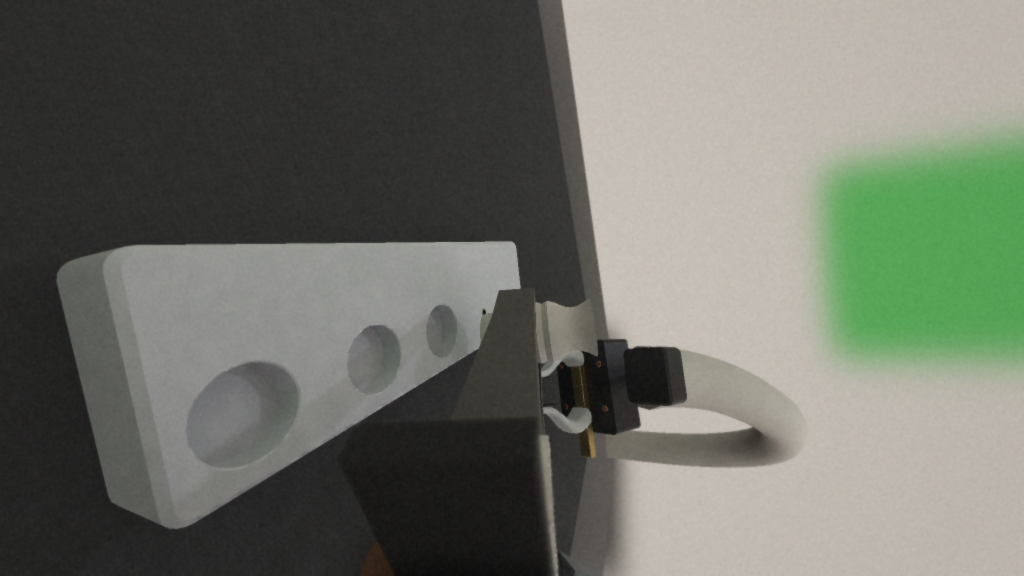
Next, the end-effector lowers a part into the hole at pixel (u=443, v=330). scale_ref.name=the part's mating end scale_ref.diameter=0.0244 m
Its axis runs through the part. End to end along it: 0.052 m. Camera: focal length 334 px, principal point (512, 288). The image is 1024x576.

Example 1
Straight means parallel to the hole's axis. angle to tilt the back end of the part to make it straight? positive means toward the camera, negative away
+14°

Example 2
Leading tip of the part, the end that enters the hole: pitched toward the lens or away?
Toward the lens

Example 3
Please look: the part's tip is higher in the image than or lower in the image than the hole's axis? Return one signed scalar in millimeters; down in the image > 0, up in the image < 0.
3.8

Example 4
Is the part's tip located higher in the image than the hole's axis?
No

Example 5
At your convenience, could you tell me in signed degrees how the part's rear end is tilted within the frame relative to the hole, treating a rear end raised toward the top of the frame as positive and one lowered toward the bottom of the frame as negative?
+5°

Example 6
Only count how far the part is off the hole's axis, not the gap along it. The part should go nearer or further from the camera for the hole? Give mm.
Nearer, 15.5 mm.

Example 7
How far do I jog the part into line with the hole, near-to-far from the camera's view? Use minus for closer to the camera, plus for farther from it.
-15.5 mm
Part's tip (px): (486, 338)
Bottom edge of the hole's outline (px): (442, 357)
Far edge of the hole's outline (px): (457, 330)
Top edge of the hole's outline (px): (443, 304)
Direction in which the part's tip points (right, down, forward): [-0.98, 0.12, 0.15]
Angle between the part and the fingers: 89 degrees
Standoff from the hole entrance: 14.7 mm
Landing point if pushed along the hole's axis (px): (461, 338)
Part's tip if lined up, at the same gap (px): (470, 330)
